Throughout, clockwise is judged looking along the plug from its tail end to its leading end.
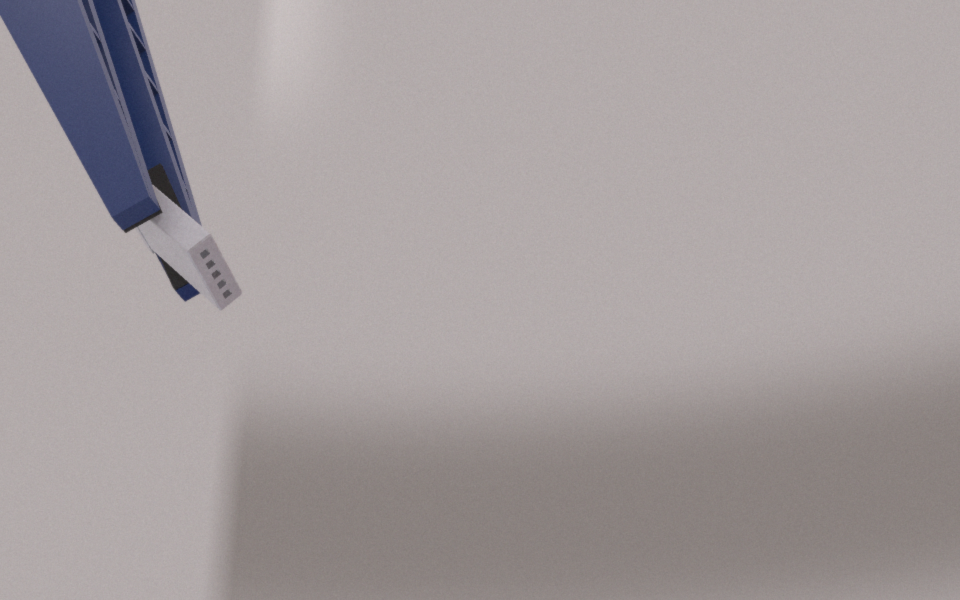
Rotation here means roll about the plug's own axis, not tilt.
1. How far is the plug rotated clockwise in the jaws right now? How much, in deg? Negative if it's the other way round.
-7
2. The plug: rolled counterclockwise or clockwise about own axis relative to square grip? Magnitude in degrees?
7 degrees counterclockwise
